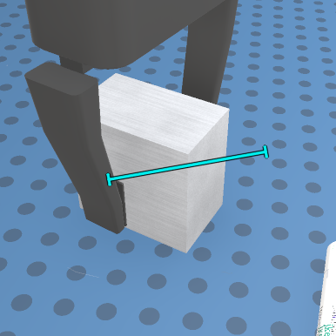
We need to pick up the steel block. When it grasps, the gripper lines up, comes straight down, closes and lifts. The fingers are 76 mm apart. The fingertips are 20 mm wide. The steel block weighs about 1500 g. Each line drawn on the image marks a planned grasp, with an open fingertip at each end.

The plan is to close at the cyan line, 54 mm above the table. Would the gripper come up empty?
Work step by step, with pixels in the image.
Open fingertips: (108, 179) and (265, 151)
Way in: clear.
The fingers overlap it by 12 mm from their tips.
They meet a corner or a slope.
That's too steep for friction to hold.
Answer: Yes.
